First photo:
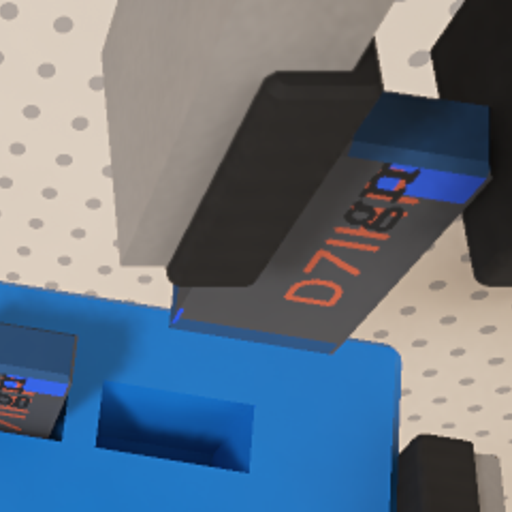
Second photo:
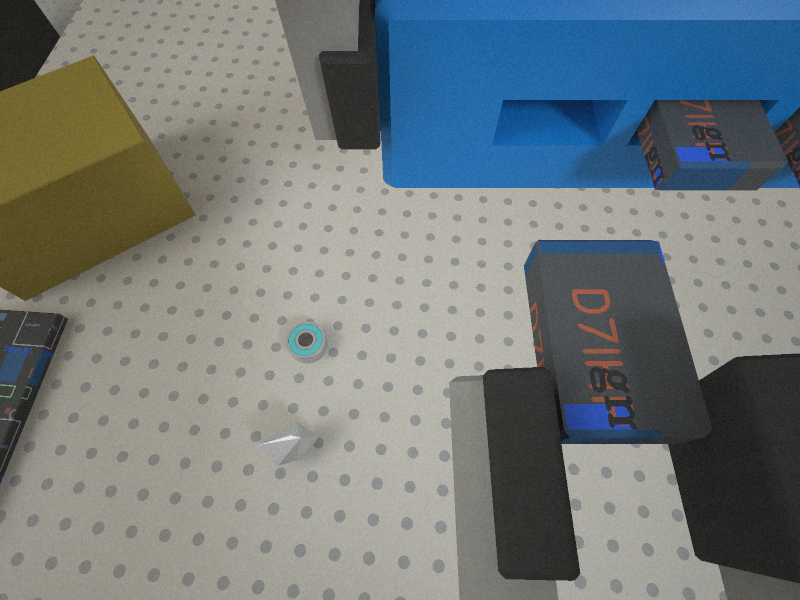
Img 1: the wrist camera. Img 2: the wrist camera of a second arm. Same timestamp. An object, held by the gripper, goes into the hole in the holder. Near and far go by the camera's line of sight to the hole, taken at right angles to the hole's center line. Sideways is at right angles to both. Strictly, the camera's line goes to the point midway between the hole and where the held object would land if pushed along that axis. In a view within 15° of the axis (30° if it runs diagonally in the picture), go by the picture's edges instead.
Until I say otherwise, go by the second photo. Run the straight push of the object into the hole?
Yes. It's lined up and straight, so guide it straight in.
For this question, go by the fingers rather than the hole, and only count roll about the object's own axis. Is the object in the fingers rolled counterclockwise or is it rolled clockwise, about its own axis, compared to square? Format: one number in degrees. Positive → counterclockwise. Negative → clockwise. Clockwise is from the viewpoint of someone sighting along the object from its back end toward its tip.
-11
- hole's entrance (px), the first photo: (175, 426)
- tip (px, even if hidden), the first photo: (249, 317)
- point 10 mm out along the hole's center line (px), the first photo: (205, 383)
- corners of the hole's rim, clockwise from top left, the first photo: (103, 380), (254, 405), (249, 473), (95, 447)
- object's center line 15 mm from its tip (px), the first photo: (325, 209)
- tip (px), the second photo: (587, 249)
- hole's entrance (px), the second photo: (555, 124)
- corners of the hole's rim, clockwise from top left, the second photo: (503, 100), (627, 100), (602, 145), (491, 145)
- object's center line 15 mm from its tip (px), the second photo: (609, 358)
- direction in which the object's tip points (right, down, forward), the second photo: [0.00, -0.90, 0.43]
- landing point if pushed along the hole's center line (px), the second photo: (560, 120)
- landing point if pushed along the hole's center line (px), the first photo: (170, 430)
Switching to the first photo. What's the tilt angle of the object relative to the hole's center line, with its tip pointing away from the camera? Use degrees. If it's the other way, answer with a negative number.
0
